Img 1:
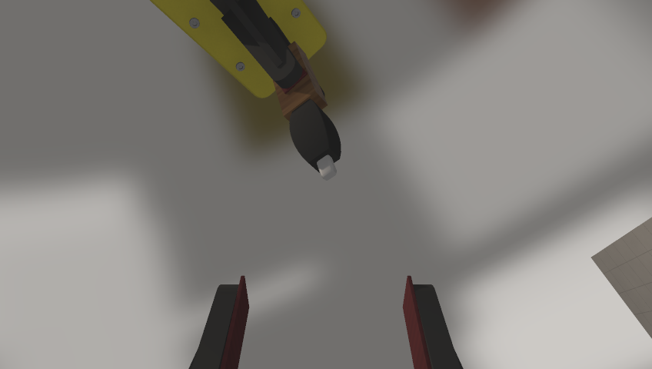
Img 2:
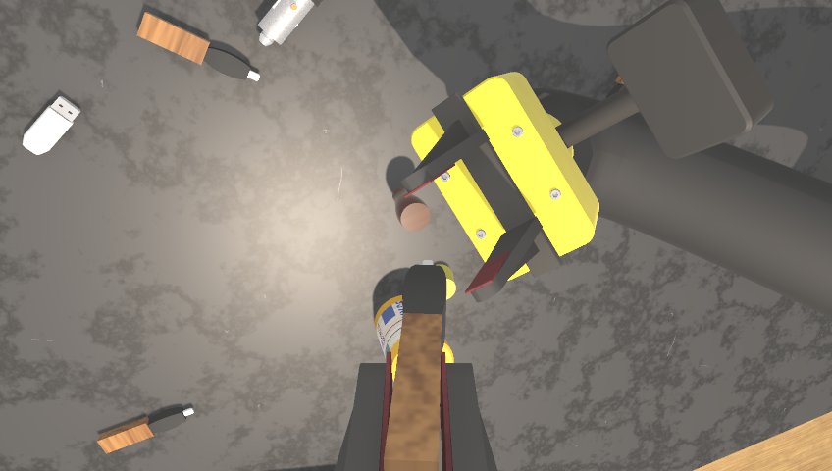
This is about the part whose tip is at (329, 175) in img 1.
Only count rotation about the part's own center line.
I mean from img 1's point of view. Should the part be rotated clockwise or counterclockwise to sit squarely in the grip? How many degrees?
0°
